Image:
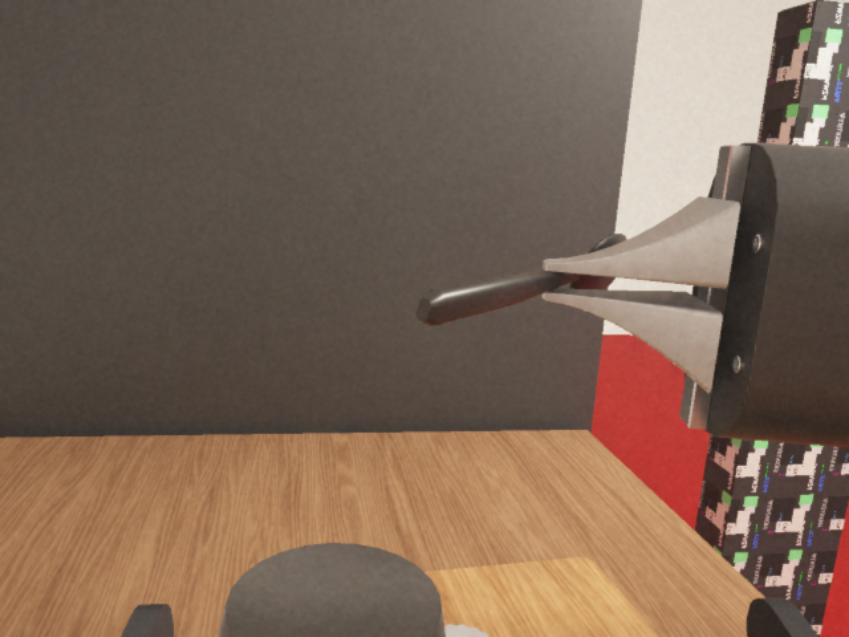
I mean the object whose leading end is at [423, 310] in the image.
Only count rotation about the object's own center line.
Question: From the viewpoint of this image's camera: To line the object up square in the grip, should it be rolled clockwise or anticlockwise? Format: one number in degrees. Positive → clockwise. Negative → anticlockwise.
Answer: -19
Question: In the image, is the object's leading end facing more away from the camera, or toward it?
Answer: toward
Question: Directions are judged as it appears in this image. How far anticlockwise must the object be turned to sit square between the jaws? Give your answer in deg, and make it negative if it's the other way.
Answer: 19
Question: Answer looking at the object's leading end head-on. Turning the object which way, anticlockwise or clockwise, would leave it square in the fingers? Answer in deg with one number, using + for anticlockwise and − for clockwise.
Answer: 19
